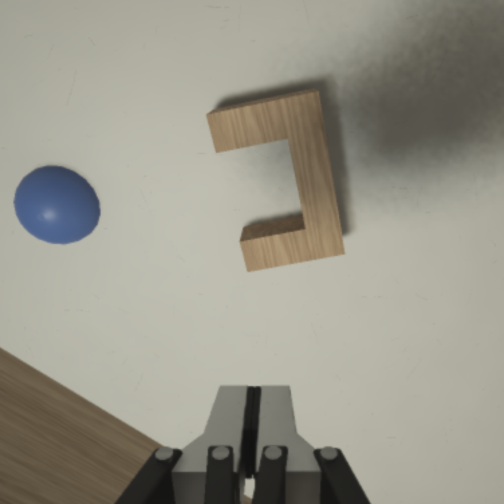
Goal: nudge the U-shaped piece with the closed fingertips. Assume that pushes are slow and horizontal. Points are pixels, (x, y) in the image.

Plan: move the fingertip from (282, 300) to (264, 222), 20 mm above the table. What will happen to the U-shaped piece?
It slides, and turns clockwise by about 15° (seen from above).
